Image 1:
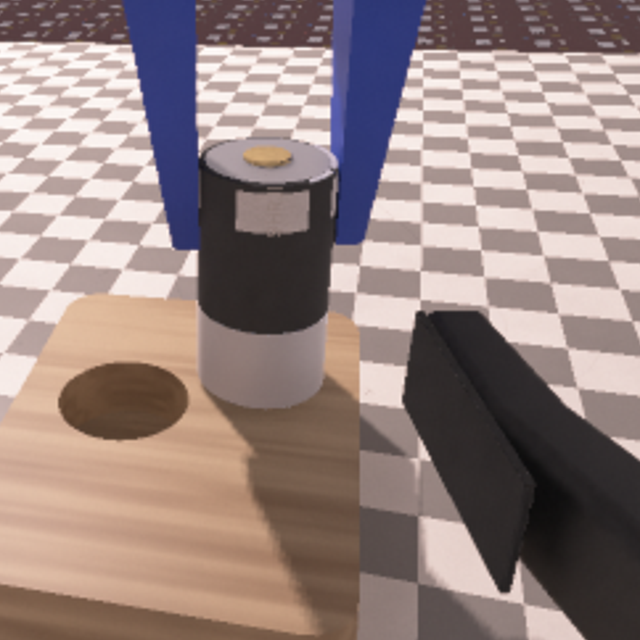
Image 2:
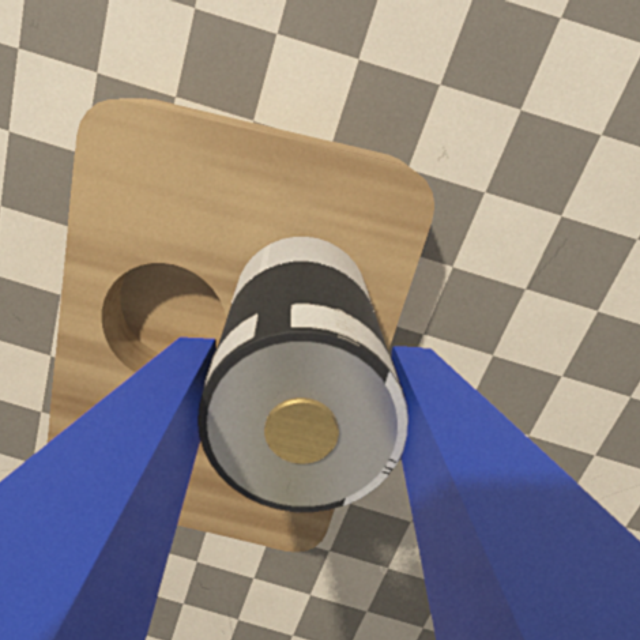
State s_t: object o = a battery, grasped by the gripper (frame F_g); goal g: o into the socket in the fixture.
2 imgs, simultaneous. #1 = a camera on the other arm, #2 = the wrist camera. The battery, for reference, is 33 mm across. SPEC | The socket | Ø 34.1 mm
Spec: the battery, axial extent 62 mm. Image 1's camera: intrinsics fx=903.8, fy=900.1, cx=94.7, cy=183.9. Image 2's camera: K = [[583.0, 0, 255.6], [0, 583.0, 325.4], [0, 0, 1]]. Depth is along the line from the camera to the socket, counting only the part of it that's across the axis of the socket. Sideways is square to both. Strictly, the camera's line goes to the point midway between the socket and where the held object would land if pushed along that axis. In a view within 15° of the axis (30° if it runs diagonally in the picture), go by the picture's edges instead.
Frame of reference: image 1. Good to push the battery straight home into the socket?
Not yet. Move the battery 3.6 cm left and 1.0 cm toward the camera. Then slide it straight in.
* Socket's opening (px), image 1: (123, 398)
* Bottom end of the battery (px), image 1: (259, 371)
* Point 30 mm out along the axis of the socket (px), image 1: (117, 298)
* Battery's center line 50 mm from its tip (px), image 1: (265, 200)
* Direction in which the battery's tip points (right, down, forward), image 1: [0.04, 0.92, 0.39]
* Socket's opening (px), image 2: (163, 324)
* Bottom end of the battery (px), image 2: (300, 300)
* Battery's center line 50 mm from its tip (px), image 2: (301, 395)
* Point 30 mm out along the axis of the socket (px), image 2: (131, 374)
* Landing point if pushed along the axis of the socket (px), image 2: (300, 298)
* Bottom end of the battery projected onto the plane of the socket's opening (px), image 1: (259, 376)
